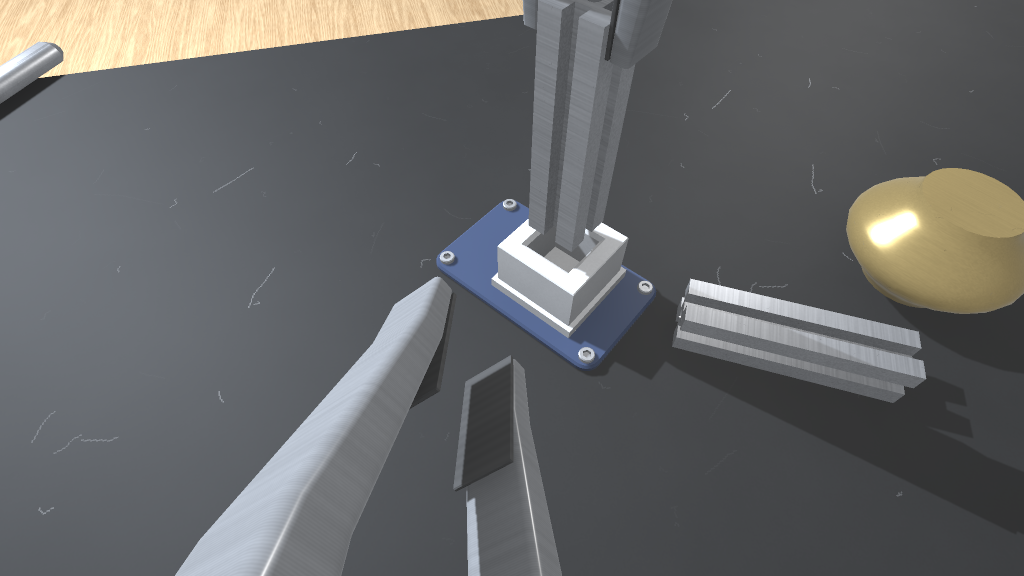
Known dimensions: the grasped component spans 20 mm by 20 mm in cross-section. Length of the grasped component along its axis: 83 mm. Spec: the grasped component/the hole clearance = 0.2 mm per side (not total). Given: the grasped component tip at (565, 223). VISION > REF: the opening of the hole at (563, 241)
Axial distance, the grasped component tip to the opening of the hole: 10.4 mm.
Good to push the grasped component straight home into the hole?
Yes. It's lined up and straight, so guide it straight in.

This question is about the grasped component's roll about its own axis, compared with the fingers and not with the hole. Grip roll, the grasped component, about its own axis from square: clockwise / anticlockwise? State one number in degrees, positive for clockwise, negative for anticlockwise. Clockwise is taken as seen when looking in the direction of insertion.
0

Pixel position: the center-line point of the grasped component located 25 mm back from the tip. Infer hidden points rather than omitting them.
(572, 172)

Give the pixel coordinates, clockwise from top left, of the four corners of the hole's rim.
(526, 243), (558, 214), (600, 239), (568, 270)

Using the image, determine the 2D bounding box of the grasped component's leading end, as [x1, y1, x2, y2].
[528, 196, 603, 252]

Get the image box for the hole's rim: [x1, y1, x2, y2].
[526, 214, 600, 270]

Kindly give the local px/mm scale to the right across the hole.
2.6

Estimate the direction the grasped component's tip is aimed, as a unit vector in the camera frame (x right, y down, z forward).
[-0.01, 0.59, 0.81]

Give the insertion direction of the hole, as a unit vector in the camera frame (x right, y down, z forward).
[-0.01, 0.59, 0.81]

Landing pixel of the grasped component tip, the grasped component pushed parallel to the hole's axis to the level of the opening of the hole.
(563, 241)

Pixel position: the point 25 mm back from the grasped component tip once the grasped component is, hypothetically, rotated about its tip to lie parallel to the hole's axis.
(572, 172)
